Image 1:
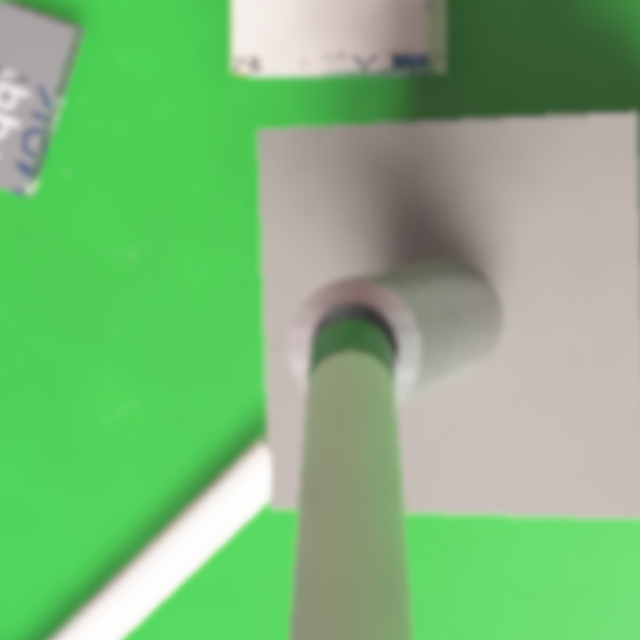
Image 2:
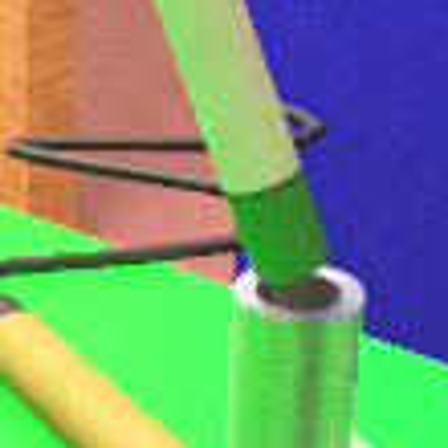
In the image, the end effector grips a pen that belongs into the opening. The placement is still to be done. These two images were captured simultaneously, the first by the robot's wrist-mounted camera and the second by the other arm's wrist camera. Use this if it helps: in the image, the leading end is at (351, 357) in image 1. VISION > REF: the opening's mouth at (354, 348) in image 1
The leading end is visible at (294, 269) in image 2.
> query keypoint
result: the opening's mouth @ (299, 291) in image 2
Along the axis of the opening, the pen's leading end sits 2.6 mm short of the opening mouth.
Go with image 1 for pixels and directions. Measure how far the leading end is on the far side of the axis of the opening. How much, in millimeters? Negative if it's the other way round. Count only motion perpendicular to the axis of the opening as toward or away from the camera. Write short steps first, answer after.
Image 1: leading end at (351, 357), opening at (354, 348)
Image 2: leading end at (294, 269), opening at (299, 291)
Let g be the gap along the axis, d the offset away from image 1's camera, and s the offset downward in image 1
s ≈ 0.8 mm
In image 1 it looks 0.6 mm out along the axis: 0.32 g + 0.95 d - 0.01 s = 0.6
In image 2 it looks 2.5 mm out along the axis: 0.9 g + 0.33 d + 0.3 s = 2.5
Solving: g = 2.6 mm, d = -0.2 mm
=> -0.2
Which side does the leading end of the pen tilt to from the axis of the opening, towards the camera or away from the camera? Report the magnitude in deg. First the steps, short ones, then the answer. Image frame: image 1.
Leading end at (351, 357)
50 mm back along its center line: (351, 543)
If it were straight, that would be at (174, 418)
The difference has a component of 114.0 px towards the camera
At about 10.79 px/mm, that's 114.0 / 10.79 = 10.6 mm
Its rear end leans asin(10.6 / 50) = 12° that way, so its leading end points away from the camera
=> away, 12°
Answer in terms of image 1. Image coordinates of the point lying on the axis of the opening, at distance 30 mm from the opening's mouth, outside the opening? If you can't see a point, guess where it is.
(261, 378)
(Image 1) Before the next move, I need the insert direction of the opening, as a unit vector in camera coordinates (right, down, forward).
[0.31, 0.00, 0.95]
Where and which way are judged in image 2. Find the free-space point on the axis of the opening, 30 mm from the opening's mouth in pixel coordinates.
(314, 53)
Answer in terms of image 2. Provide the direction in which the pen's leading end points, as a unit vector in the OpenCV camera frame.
[0.33, 0.88, 0.34]
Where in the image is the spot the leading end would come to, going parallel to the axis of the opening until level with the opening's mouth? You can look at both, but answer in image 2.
(293, 289)
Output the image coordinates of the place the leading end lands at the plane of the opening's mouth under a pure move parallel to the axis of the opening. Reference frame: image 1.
(357, 354)
